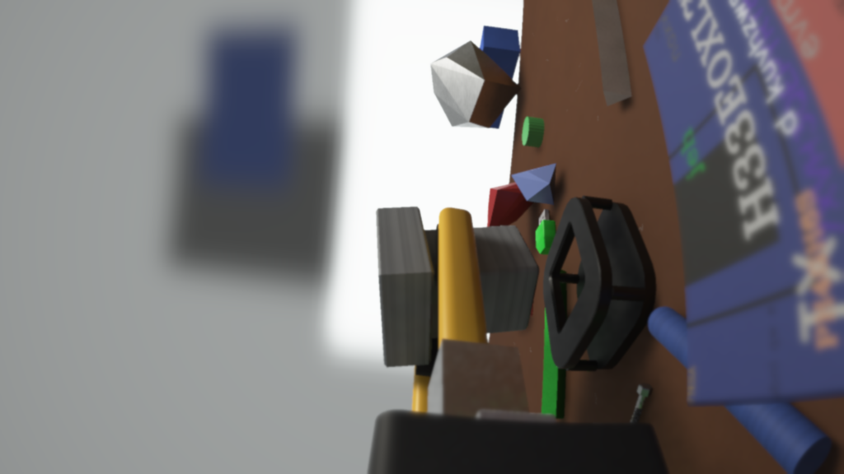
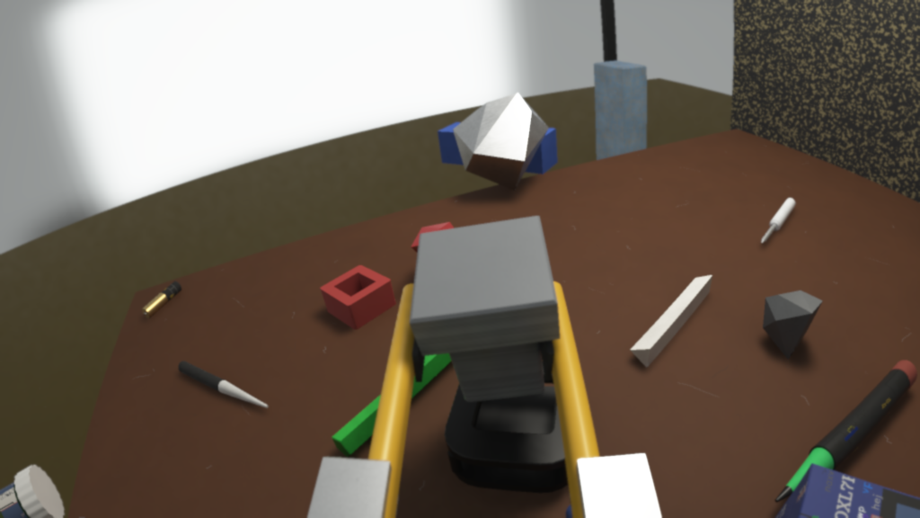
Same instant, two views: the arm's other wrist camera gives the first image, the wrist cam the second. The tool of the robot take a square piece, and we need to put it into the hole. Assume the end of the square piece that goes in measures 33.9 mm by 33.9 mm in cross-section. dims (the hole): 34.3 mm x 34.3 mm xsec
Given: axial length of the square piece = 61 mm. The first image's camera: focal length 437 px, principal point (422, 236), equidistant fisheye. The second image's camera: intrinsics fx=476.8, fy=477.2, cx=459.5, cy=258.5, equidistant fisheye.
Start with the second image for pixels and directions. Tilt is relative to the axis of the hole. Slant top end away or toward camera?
away
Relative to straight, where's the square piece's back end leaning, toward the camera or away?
It's leaning toward the camera.
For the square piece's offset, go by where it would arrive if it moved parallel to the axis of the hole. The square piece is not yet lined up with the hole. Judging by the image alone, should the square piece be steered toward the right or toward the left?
Toward the right
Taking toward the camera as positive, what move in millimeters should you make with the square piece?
5.4 mm
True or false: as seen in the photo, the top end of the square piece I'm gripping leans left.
True
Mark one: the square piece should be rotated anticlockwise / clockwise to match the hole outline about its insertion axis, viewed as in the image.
clockwise
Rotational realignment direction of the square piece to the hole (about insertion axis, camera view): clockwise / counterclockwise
clockwise
